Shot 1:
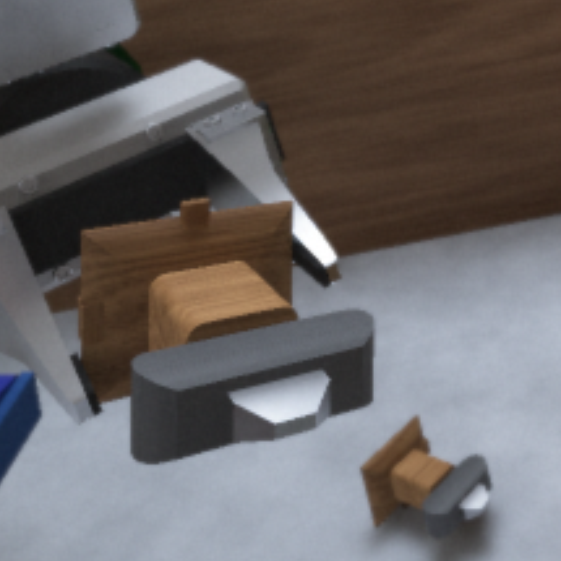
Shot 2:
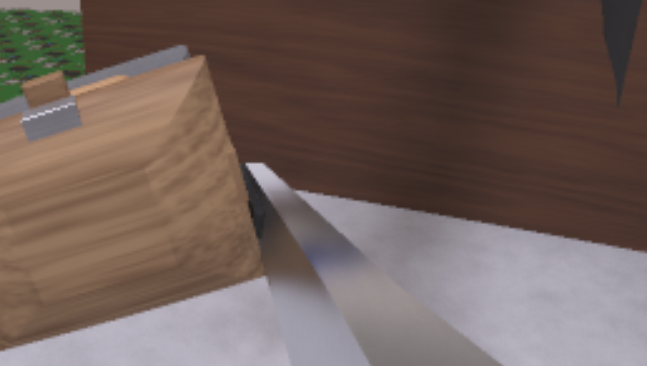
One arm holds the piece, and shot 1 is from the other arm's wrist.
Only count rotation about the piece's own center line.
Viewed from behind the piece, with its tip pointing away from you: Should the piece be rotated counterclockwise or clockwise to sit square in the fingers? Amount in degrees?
19° clockwise
